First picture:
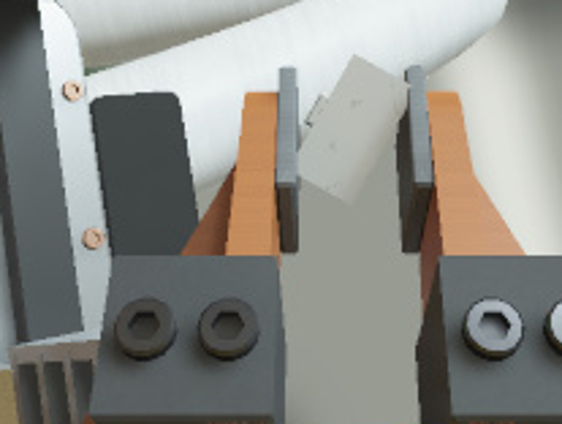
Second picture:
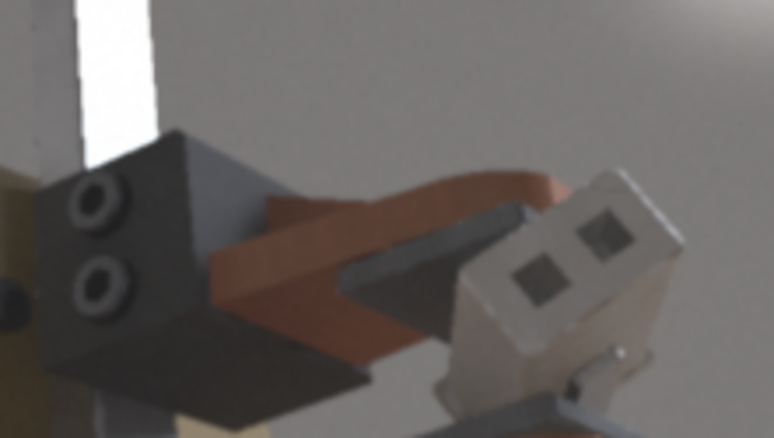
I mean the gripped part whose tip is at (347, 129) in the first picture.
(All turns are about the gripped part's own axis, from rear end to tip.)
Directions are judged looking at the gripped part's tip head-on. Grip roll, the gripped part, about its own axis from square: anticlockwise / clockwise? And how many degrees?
Anticlockwise, 29°
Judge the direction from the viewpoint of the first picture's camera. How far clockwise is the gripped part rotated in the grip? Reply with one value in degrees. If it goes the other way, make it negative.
29
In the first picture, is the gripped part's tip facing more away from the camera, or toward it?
Away
